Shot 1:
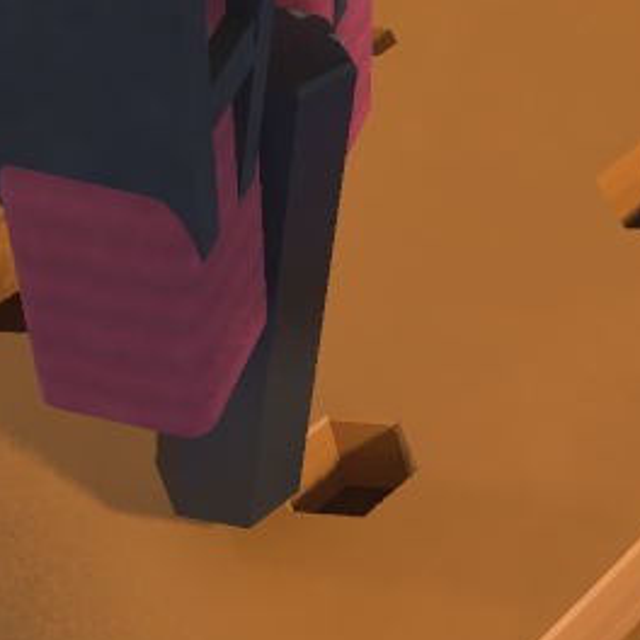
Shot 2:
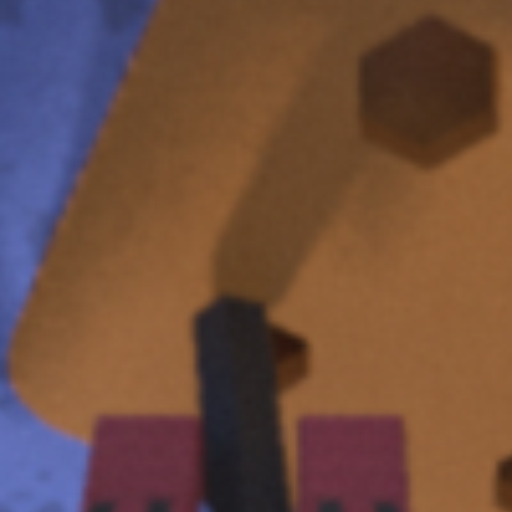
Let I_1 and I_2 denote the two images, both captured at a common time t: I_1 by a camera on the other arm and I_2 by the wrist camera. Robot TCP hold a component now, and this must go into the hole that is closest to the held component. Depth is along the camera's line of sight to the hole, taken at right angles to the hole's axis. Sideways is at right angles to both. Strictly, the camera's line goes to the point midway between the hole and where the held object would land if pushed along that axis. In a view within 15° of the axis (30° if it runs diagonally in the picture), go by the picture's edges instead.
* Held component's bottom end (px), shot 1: (227, 481)
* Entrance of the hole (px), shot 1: (344, 464)
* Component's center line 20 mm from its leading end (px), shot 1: (250, 251)
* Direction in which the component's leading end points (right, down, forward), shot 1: [-0.25, 0.72, 0.65]
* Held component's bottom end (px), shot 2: (231, 322)
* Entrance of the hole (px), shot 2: (272, 360)
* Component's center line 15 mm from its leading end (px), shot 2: (241, 422)
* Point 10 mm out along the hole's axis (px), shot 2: (270, 406)
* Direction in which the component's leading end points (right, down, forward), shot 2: [-0.11, -0.78, 0.62]
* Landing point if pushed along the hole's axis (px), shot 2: (232, 312)
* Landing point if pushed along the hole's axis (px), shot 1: (235, 504)
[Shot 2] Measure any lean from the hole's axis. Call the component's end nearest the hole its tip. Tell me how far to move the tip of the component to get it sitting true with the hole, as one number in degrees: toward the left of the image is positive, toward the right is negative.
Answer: -8°
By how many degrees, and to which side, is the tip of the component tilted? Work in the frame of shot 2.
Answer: 8° to the left
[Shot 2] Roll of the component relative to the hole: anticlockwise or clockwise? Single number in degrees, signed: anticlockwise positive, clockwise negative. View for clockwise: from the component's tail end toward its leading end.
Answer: 6
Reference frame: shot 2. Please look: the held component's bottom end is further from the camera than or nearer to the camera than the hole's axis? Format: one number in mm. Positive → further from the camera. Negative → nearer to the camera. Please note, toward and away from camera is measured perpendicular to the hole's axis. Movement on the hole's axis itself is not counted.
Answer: -5.9
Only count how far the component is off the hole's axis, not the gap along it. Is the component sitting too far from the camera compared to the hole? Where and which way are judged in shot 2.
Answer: No
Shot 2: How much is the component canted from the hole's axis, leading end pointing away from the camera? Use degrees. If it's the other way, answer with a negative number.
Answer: -15
